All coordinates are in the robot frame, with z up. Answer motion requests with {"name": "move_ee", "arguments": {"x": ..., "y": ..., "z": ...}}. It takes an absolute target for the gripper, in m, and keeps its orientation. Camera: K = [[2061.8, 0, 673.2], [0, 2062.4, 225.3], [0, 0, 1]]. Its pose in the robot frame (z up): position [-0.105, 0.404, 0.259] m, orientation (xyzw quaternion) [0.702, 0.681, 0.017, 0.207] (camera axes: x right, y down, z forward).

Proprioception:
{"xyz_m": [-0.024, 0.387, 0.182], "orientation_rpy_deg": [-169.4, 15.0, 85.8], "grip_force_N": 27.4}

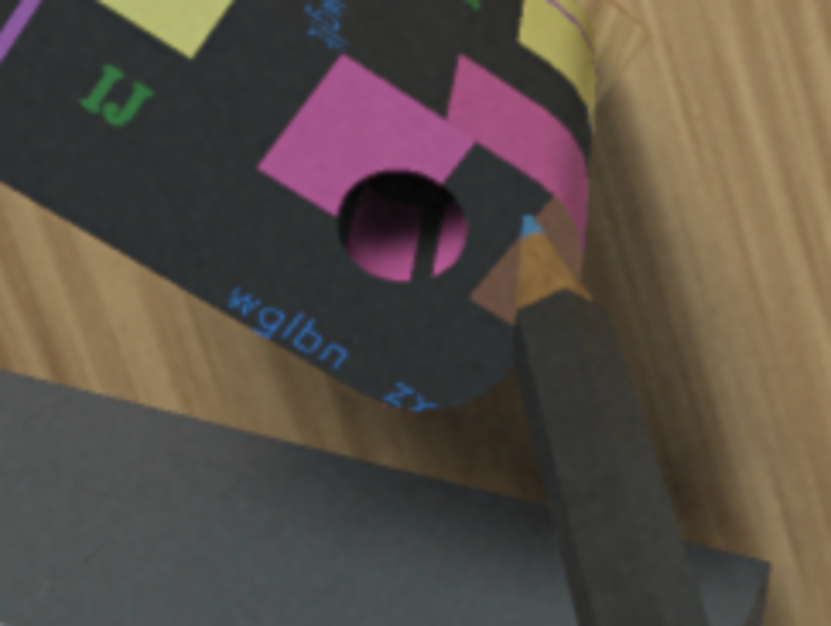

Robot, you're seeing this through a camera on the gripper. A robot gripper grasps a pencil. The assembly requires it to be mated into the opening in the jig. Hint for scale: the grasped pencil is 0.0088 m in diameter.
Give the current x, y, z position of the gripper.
[-0.024, 0.387, 0.182]

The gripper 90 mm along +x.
{"name": "move_ee", "arguments": {"x": 0.066, "y": 0.387, "z": 0.182}}
